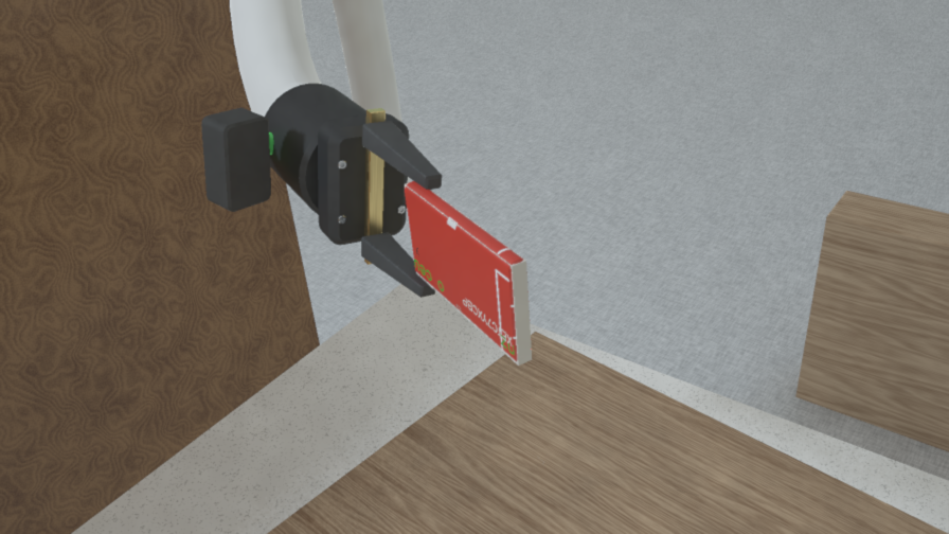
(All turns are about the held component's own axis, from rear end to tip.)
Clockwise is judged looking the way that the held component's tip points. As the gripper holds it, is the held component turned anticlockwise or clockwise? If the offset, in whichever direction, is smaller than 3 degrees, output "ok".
clockwise

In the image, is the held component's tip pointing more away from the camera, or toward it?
toward

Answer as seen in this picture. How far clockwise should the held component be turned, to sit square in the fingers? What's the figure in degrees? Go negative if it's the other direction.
+10

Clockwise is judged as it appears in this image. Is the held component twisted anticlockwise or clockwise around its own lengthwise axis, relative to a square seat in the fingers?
anticlockwise
